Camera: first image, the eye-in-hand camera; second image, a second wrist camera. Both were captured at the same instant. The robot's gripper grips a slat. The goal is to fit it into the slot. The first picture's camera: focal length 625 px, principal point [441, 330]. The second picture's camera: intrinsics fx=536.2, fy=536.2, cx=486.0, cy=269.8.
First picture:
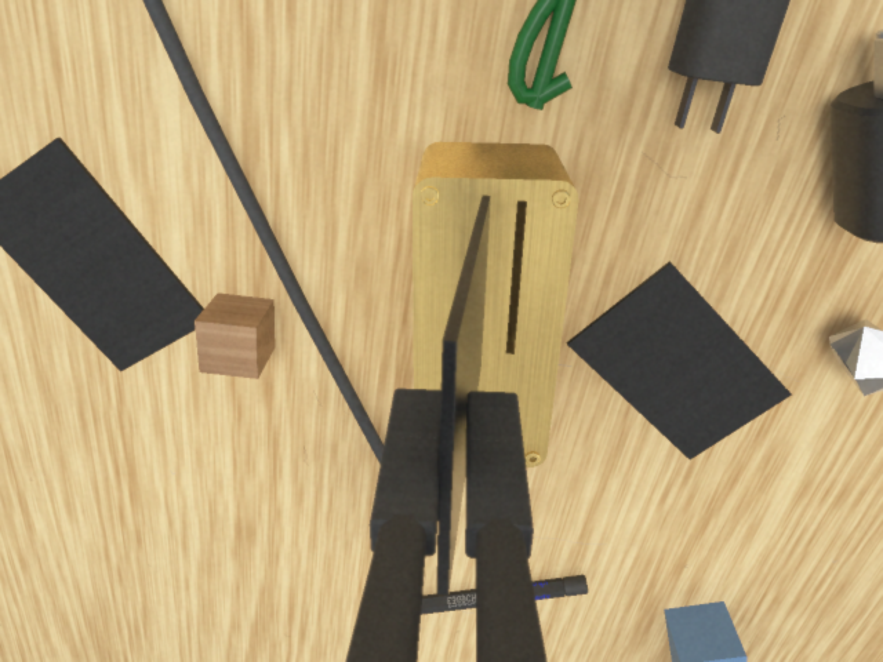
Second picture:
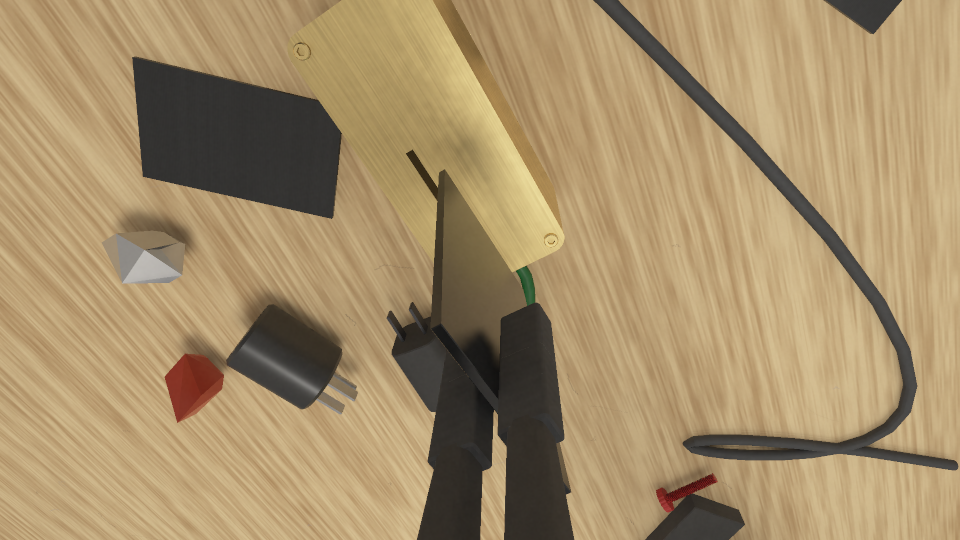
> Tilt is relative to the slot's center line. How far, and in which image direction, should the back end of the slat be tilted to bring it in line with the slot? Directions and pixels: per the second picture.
6° to the left
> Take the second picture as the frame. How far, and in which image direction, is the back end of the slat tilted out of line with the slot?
6° to the right
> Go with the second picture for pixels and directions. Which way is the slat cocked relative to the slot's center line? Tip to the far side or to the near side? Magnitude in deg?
Far side, 1°
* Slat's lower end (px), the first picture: [481, 285]
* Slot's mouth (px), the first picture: [515, 282]
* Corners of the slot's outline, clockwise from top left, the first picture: [517, 200], [527, 201], [514, 354], [505, 353]
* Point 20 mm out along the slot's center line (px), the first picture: [520, 310]
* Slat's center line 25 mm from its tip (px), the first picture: [475, 321]
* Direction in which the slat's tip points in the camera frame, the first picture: [0.13, -0.44, 0.89]
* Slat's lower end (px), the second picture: [483, 234]
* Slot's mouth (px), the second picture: [449, 213]
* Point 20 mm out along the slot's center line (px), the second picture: [444, 235]
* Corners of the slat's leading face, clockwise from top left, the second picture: [438, 172], [444, 168], [523, 289], [517, 292]
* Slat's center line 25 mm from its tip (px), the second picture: [488, 268]
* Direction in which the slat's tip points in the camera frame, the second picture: [-0.06, -0.48, 0.88]
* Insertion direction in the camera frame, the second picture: [0.04, -0.48, 0.87]
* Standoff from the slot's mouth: 18 mm
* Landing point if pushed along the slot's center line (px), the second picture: [485, 213]
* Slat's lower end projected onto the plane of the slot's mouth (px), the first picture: [480, 261]
